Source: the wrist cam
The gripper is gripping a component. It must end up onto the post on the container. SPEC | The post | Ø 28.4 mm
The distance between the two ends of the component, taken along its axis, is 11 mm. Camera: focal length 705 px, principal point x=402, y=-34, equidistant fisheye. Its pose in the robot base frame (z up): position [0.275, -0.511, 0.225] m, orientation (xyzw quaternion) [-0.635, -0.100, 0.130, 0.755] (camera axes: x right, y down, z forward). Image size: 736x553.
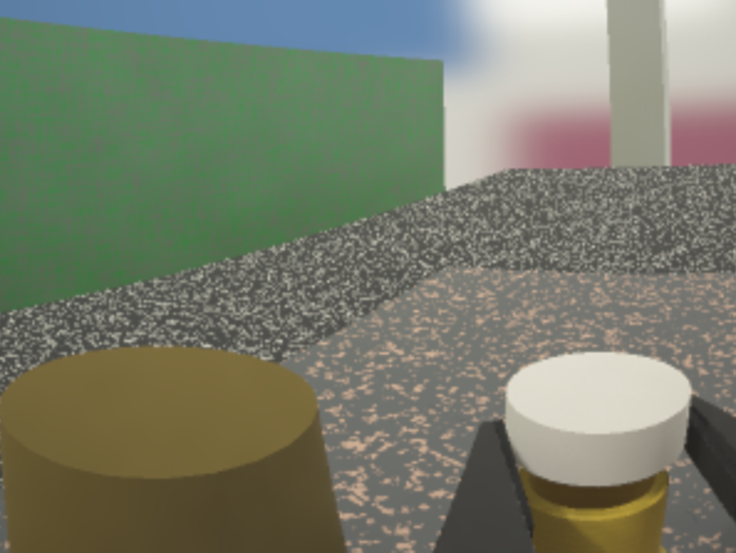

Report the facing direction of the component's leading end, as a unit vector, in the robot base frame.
[-0.02, 0.05, -1.00]

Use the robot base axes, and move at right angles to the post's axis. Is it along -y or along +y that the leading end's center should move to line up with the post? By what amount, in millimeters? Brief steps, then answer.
Move right ≈ 0.0 mm, along [1.00, 0.05, 0.00]
Move farther from the camera ≈ -2.5 mm, along [-0.05, 1.00, 0.00]
y: 0.0 × 0.05 + -2.5 × 1.0 = -2.5 mm
Answer: 2.5 mm -y

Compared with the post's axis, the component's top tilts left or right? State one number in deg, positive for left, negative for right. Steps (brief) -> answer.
Leading end at x=595, y=438
10 mm back along its center line: x=598, y=393
If it were straight, that would be at x=597, y=392
The difference has a component of 0.8 px right
At about 5.56 px/mm, that's 0.8 / 5.56 = 0.1 mm
Its top leans asin(0.1 / 10) = 1° that way, so its leading end points left
Answer: -1

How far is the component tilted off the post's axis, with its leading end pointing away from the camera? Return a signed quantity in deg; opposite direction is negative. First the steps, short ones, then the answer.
If it were straight, the component would be seen about 62° from end-on
It's seen about 59° from end-on
Its top leans 62 - 59 = 3° closer to the camera, so its leading end points farther from the camera
Answer: 3

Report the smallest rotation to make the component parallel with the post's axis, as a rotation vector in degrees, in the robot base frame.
[-3, -1, 0]

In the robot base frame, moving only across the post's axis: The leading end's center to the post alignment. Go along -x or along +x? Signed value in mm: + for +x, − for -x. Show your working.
Move right ≈ 0.0 mm, along [1.00, 0.05, 0.00]
Move farther from the camera ≈ -2.5 mm, along [-0.05, 1.00, 0.00]
x: 0.0 × 1.0 + -2.5 × -0.05 = 0.1 mm
Answer: 0.1

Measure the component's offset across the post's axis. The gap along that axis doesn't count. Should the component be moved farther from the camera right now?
No

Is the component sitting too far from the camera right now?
Yes

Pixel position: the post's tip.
x=592, y=476

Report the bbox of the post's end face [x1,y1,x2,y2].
[517, 443, 665, 516]

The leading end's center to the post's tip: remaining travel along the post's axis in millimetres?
7.2 mm

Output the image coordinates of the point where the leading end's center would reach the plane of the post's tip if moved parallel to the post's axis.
x=592, y=470

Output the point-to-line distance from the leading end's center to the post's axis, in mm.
2.5
